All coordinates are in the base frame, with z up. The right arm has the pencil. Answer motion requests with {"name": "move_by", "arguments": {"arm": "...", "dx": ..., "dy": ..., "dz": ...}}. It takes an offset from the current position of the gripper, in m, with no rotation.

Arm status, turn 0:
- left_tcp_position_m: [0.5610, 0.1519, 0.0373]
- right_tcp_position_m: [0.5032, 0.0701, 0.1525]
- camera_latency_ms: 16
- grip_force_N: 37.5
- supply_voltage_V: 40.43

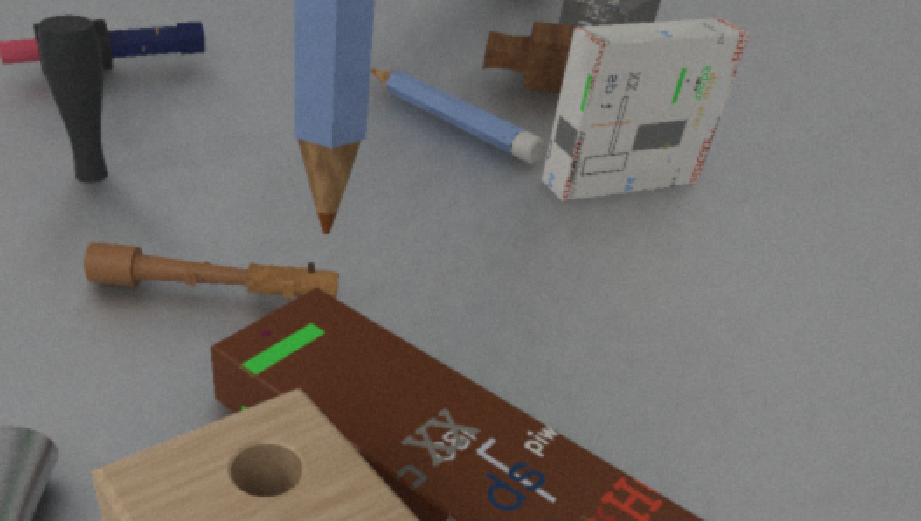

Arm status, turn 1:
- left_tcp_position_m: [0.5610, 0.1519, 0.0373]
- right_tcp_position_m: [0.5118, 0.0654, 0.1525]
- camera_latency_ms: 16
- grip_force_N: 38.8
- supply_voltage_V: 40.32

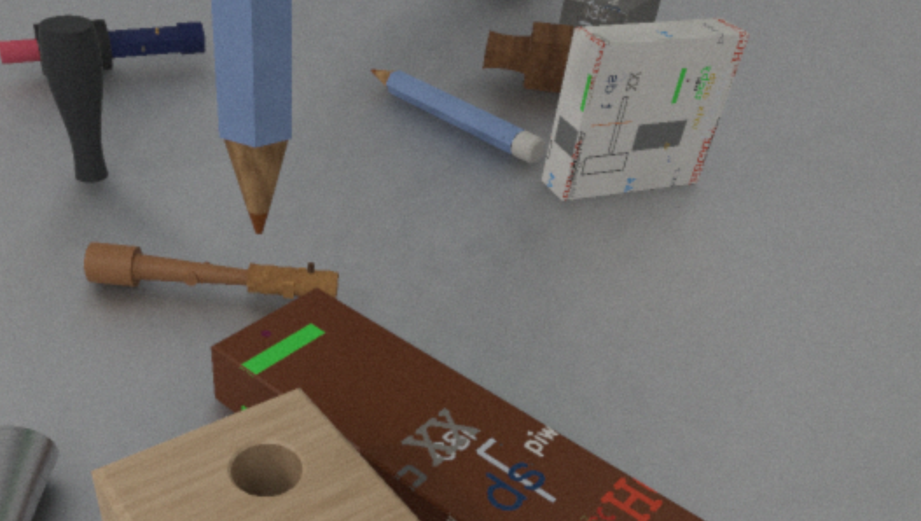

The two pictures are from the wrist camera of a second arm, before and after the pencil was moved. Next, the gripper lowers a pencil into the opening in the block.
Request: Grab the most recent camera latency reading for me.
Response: 16 ms
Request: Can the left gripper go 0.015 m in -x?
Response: {"name": "move_by", "arguments": {"arm": "left", "dx": -0.0150, "dy": 0.0000, "dz": 0.0000}}
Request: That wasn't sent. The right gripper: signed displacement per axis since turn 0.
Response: [0.0086, -0.0047, 0.0000]
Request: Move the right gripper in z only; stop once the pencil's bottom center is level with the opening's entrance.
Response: {"name": "move_by", "arguments": {"arm": "right", "dx": 0.0000, "dy": 0.0000, "dz": -0.0494}}
